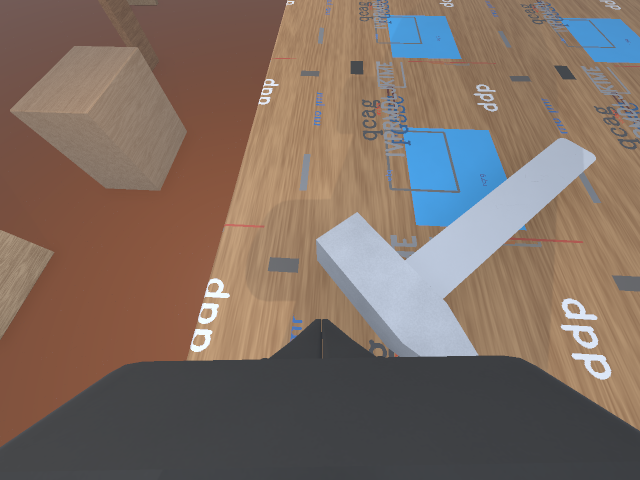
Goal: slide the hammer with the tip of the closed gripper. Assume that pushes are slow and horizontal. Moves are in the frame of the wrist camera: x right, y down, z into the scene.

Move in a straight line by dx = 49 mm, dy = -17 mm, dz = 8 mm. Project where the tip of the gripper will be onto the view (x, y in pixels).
(400, 290)

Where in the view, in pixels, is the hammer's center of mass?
(400, 288)

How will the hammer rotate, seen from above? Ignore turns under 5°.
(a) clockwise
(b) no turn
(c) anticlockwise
b
